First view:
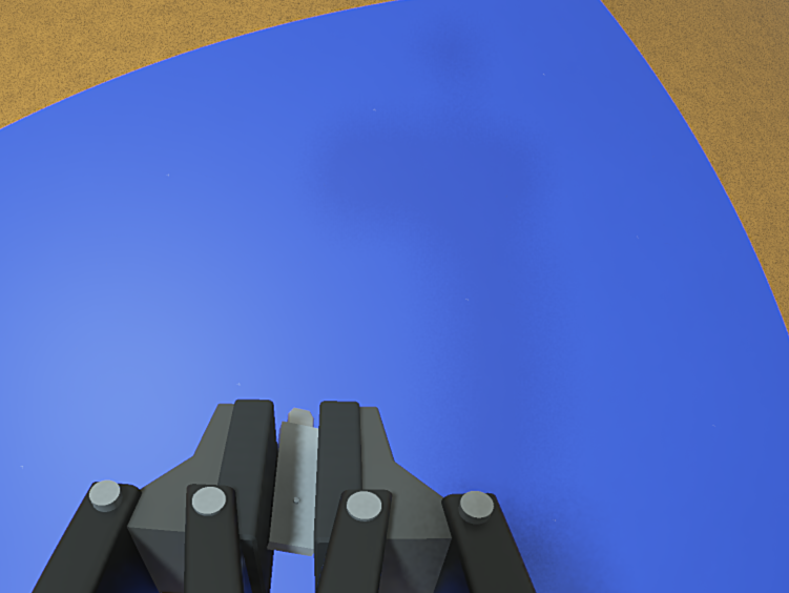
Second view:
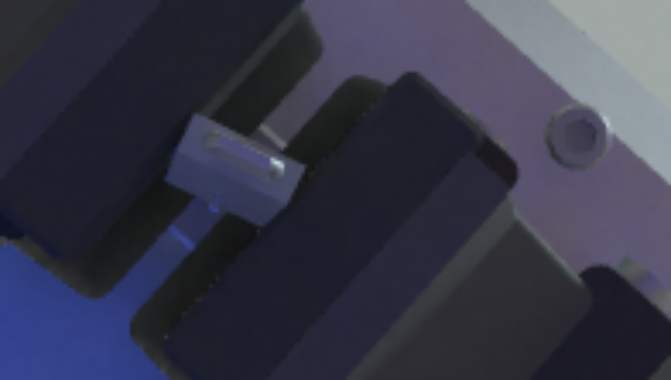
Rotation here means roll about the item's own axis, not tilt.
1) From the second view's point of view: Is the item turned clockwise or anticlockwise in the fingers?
anticlockwise

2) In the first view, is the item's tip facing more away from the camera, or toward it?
away

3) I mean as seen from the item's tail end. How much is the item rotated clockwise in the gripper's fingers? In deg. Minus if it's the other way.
16
